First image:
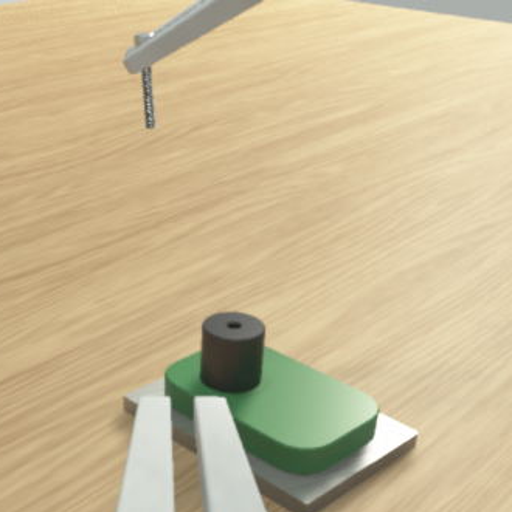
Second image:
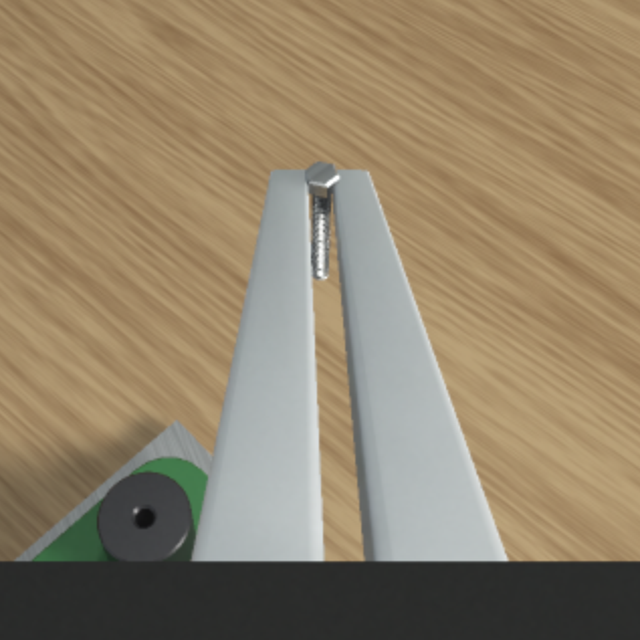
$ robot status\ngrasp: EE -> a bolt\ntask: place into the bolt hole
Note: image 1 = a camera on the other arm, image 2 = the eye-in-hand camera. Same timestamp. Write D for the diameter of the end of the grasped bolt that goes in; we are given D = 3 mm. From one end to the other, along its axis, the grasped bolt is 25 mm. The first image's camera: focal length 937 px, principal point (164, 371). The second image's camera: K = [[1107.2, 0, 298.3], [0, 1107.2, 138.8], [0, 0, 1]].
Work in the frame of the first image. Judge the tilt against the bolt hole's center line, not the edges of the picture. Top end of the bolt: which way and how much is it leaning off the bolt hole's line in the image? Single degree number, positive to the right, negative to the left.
-5°

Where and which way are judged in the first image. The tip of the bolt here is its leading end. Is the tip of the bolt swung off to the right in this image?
Yes.

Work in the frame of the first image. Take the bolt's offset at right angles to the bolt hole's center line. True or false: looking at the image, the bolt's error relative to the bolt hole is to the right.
False

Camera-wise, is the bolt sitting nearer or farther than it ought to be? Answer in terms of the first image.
farther

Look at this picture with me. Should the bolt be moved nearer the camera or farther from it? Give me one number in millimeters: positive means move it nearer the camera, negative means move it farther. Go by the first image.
+30.8 mm
